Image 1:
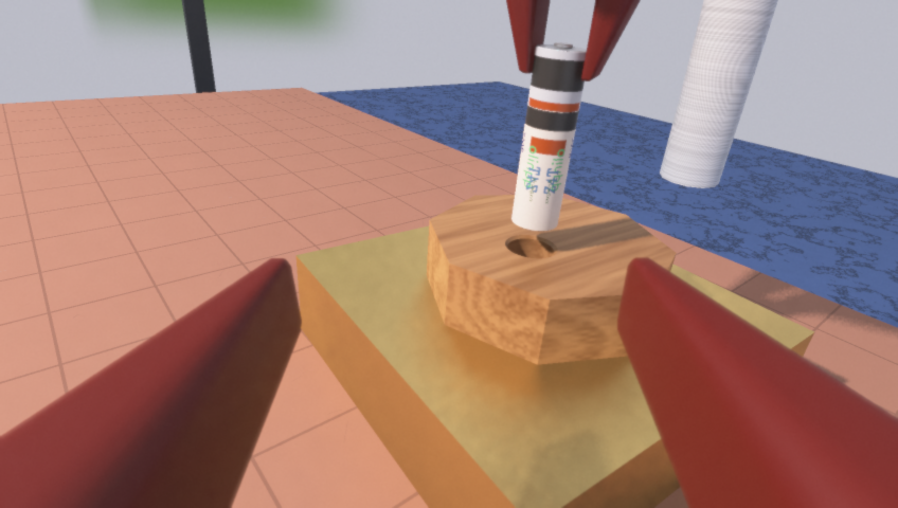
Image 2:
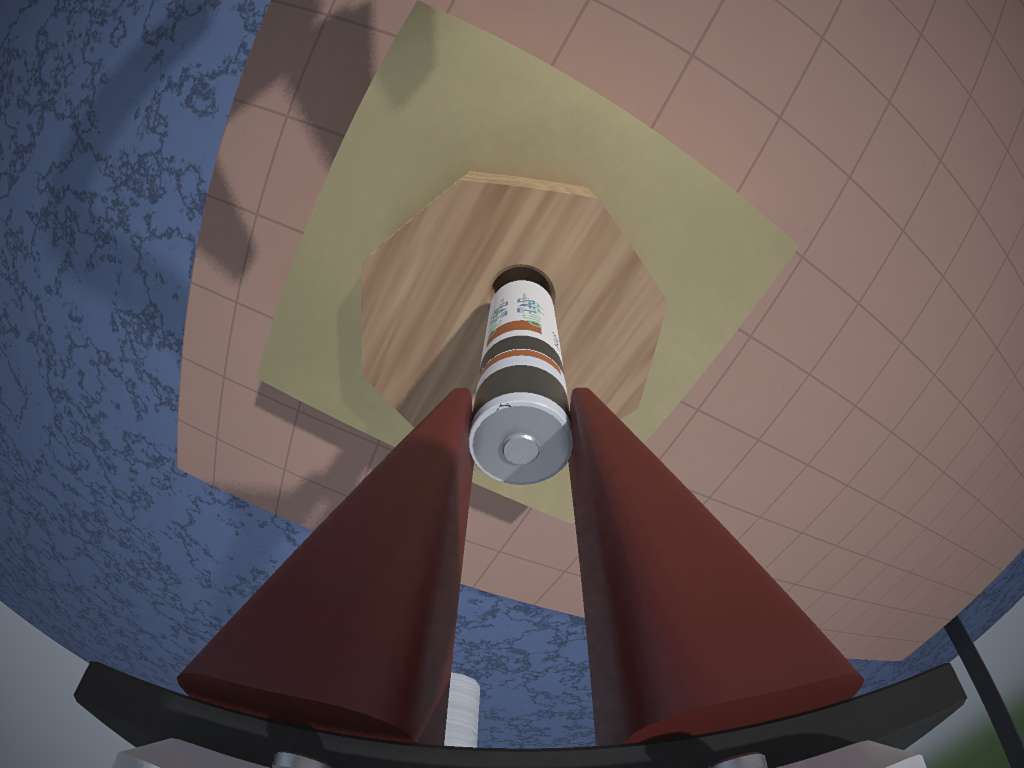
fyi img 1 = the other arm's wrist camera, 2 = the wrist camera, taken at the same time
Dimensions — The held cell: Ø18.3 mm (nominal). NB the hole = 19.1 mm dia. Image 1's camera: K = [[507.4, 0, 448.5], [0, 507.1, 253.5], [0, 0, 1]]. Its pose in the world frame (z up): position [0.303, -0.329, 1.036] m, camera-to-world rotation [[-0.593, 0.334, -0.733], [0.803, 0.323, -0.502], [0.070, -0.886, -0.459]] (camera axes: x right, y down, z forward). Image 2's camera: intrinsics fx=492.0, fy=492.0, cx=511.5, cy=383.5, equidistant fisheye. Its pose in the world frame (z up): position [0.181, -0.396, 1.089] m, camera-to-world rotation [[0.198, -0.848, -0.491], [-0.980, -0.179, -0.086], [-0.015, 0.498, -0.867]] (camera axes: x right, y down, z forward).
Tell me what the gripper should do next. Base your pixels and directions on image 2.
It's lined up and straight, so guide it straight in.
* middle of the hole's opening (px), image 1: [531, 246]
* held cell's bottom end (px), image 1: [534, 221]
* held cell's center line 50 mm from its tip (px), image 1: [555, 92]
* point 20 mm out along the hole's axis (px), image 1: [538, 200]
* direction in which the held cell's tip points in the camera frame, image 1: [-0.07, 0.88, 0.47]
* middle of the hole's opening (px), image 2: [520, 297]
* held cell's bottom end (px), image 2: [522, 310]
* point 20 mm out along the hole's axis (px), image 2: [520, 322]
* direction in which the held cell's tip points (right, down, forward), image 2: [0.02, -0.49, 0.87]
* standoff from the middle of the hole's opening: 11 mm
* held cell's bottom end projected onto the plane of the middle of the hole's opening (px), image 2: [521, 297]
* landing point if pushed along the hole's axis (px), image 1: [530, 246]
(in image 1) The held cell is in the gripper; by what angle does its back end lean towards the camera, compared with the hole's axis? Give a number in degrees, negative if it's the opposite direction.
0
